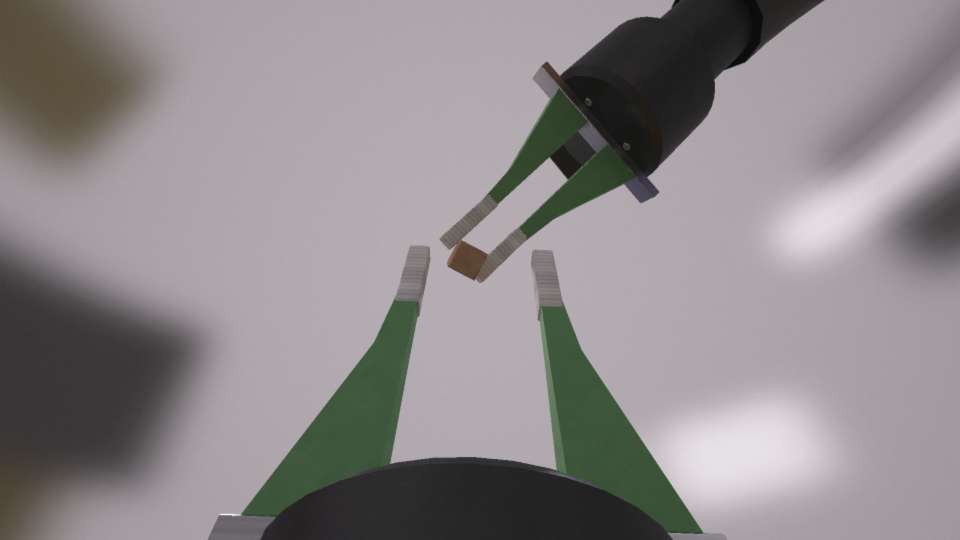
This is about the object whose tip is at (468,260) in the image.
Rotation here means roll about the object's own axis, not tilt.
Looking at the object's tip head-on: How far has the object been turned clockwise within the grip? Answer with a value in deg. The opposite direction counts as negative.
-19.8
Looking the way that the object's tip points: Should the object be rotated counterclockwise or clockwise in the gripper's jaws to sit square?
Counterclockwise
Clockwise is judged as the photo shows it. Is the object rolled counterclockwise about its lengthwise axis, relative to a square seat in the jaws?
Yes
